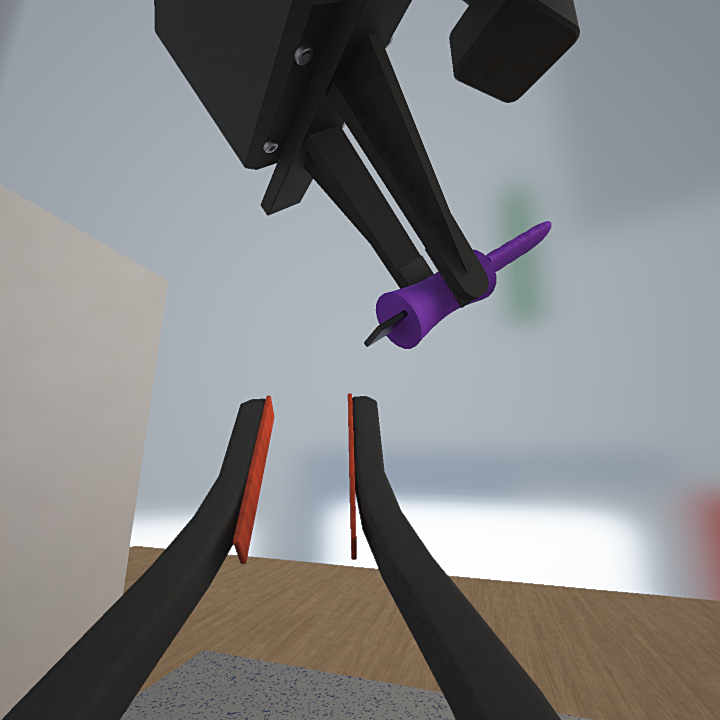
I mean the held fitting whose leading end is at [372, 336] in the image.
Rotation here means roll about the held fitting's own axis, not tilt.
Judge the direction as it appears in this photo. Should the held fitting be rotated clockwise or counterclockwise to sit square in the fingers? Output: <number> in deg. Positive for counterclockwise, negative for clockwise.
-11
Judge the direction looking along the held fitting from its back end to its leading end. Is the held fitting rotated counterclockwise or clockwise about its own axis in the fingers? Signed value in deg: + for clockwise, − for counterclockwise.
11
